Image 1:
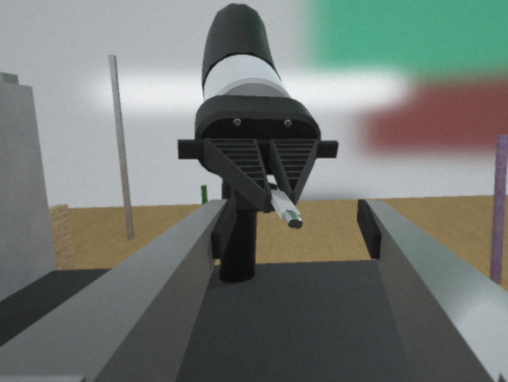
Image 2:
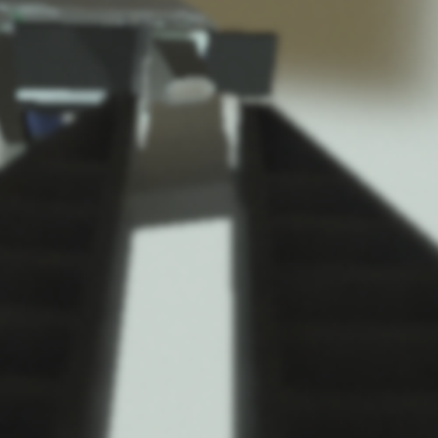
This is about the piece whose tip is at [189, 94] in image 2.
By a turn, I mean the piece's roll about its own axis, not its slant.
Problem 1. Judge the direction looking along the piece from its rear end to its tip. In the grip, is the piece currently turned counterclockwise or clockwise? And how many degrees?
Counterclockwise, 10.7 degrees
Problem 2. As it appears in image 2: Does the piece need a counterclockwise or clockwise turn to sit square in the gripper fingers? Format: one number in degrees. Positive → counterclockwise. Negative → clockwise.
-10.7
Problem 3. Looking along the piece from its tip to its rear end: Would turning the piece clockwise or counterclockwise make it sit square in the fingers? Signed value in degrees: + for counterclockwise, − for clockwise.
10.7
